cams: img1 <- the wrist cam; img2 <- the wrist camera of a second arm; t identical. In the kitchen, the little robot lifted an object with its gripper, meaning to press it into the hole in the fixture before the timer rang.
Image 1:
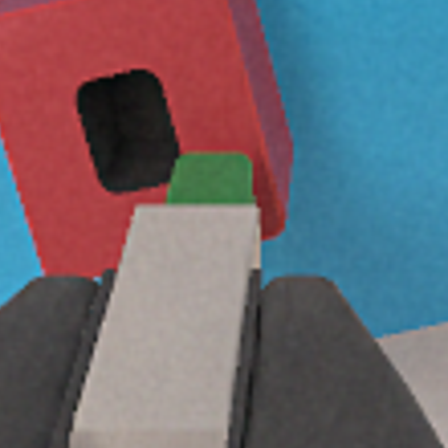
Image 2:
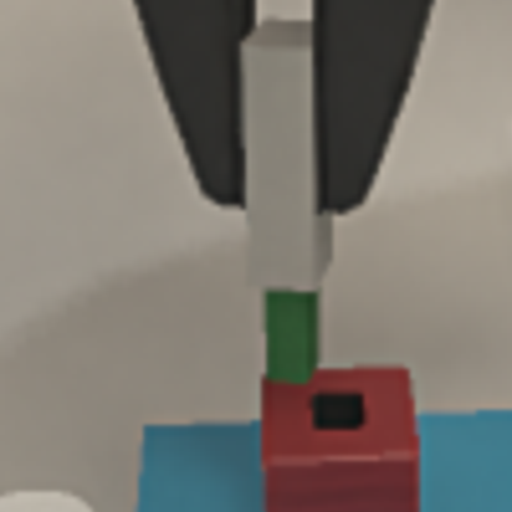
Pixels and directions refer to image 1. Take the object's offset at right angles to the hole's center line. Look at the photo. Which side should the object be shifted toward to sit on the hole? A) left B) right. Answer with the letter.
A
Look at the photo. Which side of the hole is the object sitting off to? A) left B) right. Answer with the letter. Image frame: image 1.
B
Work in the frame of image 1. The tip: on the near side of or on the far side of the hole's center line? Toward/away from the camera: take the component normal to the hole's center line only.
Far side
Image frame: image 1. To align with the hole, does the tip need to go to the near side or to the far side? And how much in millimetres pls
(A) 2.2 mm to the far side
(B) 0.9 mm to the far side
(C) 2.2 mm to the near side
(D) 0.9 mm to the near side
C
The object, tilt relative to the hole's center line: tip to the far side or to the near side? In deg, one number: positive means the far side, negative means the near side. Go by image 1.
-4.6
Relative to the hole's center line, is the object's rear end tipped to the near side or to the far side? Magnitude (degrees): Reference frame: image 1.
4.6 deg to the far side
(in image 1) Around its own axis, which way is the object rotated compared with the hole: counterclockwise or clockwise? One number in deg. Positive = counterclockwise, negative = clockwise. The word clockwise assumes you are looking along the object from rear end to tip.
-13.4
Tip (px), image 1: (215, 202)
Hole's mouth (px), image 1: (129, 132)
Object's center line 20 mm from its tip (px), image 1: (188, 340)
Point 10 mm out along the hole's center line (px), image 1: (110, 178)
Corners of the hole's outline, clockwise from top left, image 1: (69, 84), (156, 64), (188, 179), (103, 199)
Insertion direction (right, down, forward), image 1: [0.00, -0.28, 0.96]
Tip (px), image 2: (294, 368)
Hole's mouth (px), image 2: (338, 410)
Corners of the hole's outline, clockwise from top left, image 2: (310, 392), (363, 390), (366, 429), (312, 431)
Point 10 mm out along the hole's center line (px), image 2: (336, 334)
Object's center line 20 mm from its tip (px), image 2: (291, 205)
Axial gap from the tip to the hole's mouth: 2.6 mm
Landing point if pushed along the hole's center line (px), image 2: (294, 388)
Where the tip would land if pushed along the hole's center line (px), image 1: (218, 190)
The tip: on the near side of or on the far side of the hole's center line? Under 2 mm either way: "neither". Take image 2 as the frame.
Far side
